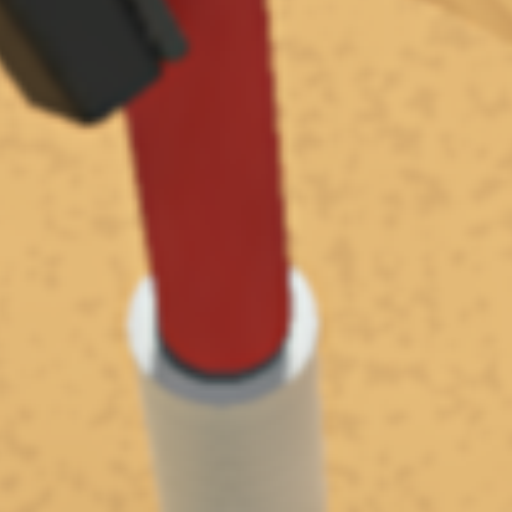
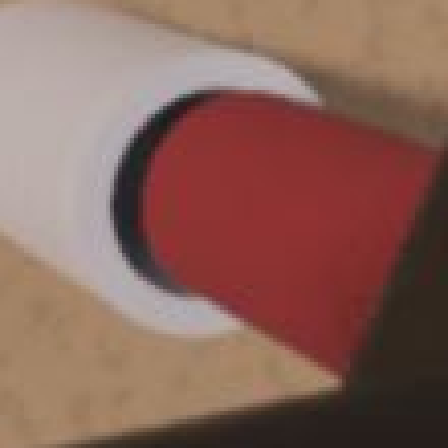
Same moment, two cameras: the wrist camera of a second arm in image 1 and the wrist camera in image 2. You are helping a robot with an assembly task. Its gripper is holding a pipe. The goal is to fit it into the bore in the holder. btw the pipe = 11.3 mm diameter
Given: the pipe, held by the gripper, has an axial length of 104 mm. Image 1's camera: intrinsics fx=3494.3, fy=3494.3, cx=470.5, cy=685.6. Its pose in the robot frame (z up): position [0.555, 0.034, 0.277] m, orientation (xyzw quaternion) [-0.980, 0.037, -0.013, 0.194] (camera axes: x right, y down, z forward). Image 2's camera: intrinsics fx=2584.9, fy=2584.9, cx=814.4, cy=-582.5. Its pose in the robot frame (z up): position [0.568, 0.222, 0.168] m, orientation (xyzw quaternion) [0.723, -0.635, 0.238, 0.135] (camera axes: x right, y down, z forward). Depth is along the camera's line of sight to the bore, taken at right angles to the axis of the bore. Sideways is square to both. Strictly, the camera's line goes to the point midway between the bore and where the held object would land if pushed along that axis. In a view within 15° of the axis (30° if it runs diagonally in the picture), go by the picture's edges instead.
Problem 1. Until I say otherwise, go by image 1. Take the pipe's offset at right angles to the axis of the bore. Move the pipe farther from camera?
Yes
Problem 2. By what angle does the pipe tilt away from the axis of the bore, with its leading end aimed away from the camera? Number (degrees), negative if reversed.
0.5
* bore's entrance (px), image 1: (222, 322)
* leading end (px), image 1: (225, 310)
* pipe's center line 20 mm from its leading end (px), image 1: (210, 185)
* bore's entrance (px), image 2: (213, 192)
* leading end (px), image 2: (243, 194)
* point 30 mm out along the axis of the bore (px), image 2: (419, 289)
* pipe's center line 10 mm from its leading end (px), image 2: (308, 224)
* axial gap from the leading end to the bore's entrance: 3 mm
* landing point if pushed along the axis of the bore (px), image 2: (224, 186)
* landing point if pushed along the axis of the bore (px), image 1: (227, 328)
